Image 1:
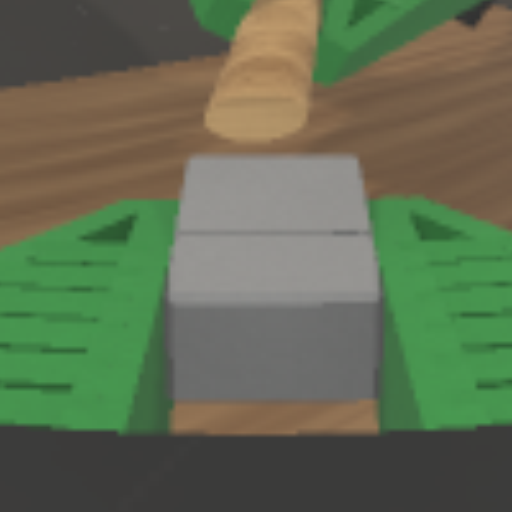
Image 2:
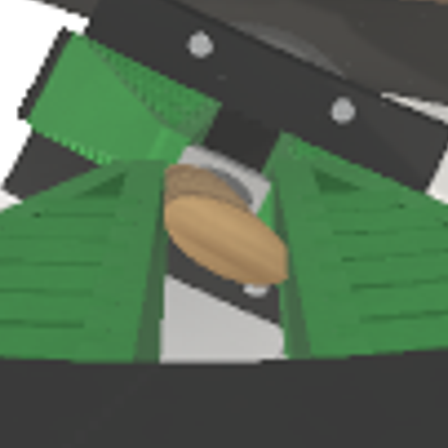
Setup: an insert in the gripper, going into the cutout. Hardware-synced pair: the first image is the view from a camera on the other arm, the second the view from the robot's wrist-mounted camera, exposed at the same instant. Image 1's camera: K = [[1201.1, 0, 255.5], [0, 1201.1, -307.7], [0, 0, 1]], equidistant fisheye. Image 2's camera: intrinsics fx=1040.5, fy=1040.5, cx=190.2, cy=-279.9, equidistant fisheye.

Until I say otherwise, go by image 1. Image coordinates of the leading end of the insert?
[255, 117]
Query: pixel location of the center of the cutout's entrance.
[273, 204]
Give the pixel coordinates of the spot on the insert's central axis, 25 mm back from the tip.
[272, 51]
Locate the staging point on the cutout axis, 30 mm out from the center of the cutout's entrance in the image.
[272, 88]
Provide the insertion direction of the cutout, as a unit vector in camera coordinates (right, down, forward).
[-0.01, 0.00, -1.00]
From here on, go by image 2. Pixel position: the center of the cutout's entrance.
[216, 189]
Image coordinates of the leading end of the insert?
[201, 189]
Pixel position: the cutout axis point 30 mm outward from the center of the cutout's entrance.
[209, 203]
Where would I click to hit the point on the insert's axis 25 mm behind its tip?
[209, 205]
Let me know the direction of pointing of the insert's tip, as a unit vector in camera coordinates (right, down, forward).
[-0.02, 0.37, 0.93]
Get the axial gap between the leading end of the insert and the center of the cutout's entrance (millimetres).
23.0
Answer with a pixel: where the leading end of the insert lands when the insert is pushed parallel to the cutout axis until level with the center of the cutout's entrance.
[208, 181]
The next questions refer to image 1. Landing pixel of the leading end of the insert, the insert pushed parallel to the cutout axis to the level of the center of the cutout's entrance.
[252, 211]
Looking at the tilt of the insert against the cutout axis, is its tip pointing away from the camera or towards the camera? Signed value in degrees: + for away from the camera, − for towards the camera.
-1
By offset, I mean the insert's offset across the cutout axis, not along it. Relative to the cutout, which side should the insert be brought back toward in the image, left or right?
Right
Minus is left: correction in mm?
1.7 mm
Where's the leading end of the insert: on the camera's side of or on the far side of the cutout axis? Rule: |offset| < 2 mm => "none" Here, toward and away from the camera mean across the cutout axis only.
none
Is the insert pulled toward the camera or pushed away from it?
pushed
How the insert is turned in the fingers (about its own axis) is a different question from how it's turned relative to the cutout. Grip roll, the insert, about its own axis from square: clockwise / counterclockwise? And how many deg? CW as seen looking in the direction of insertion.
32 deg clockwise
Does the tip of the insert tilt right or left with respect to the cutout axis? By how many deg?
4 deg left
